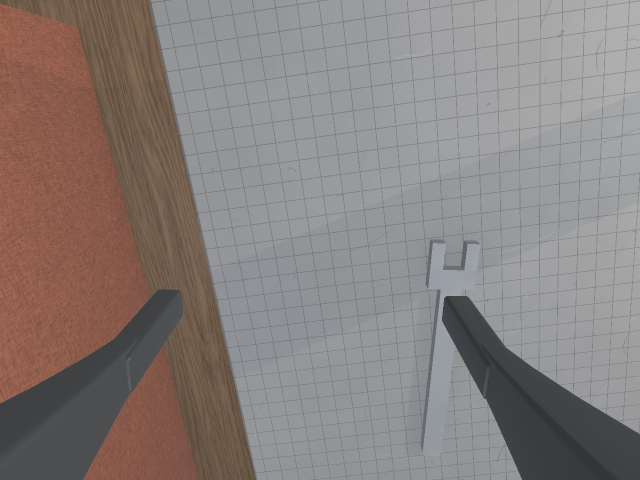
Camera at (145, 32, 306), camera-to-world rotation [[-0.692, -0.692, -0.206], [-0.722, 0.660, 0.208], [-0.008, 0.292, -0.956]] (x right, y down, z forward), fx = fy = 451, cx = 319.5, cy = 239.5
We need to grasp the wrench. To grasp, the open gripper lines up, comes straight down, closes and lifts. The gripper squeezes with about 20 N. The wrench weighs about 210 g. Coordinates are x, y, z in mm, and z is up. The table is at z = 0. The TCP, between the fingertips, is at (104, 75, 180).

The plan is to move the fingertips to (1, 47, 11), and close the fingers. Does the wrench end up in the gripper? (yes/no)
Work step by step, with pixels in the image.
Open fingertips: (394, 271) and (507, 274)
Their height above the table: 11 mm
Way in: clear.
Between the pads: nothing. They close 2 mm short of it.
Answer: no

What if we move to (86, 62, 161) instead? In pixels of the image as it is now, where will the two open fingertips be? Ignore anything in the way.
(264, 290) and (492, 295)

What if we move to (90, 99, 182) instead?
(166, 384) and (415, 389)

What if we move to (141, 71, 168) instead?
(114, 201) and (368, 207)

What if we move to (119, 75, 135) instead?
(190, 230) and (390, 234)

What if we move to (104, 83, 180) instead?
(166, 318) and (423, 324)
